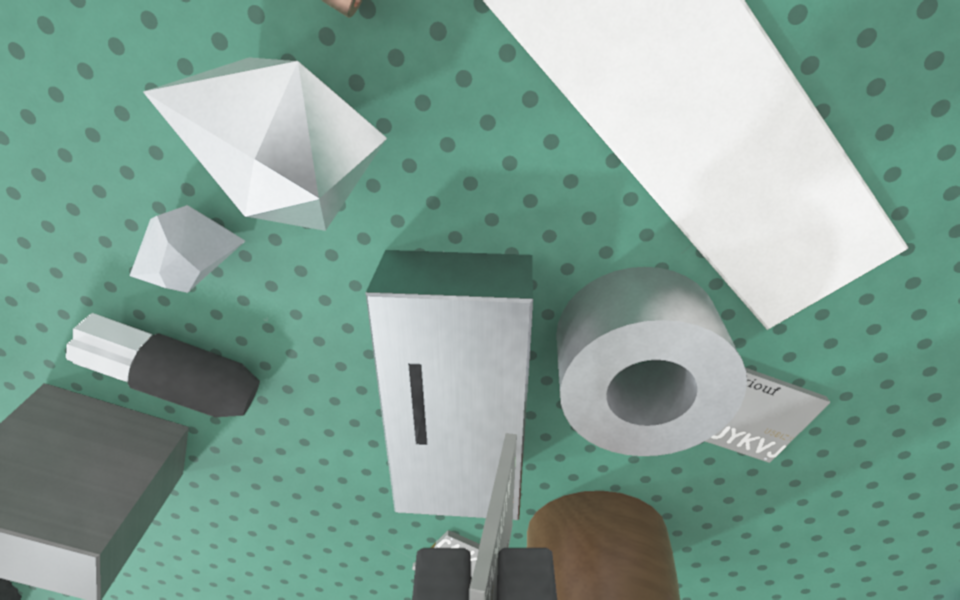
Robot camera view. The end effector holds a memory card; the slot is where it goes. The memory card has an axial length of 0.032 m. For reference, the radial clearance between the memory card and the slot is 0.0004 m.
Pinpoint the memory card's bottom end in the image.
(509, 481)
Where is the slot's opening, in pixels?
(418, 406)
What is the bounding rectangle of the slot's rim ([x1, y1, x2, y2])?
[408, 363, 427, 445]
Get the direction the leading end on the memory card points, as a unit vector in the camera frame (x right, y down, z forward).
[0.19, -0.45, 0.87]
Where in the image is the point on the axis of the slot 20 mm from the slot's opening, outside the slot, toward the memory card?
(401, 478)
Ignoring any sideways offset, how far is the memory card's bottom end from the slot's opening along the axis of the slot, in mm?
19.0 mm
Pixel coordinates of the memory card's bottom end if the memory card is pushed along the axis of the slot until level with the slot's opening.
(511, 411)
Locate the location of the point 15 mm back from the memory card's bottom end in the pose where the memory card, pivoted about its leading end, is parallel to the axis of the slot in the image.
(506, 552)
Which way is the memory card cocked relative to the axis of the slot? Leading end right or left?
right
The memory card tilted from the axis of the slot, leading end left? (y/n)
no
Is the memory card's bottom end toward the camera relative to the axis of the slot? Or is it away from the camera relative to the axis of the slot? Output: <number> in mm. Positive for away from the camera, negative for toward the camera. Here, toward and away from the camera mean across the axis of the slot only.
-2.4
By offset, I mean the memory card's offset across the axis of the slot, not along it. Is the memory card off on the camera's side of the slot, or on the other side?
the camera's side
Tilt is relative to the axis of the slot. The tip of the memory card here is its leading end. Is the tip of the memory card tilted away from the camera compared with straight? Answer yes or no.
yes
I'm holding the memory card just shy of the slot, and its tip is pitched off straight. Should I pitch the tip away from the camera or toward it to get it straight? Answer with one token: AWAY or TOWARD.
TOWARD
